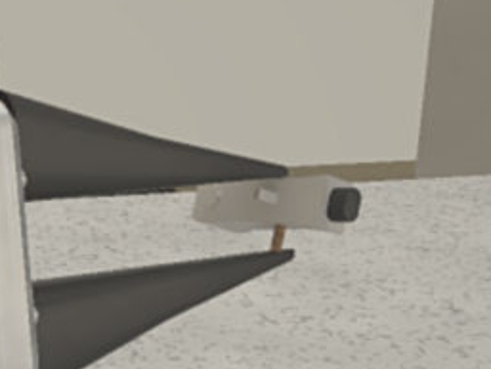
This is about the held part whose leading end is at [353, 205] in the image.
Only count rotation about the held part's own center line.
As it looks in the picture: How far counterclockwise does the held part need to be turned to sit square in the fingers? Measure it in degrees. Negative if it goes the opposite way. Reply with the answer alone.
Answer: +19
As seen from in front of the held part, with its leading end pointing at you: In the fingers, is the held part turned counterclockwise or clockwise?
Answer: Clockwise
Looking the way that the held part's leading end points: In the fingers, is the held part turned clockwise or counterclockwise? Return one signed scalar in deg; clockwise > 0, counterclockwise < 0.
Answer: -19
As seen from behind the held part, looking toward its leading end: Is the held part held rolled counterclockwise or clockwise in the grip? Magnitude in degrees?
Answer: 19 degrees counterclockwise
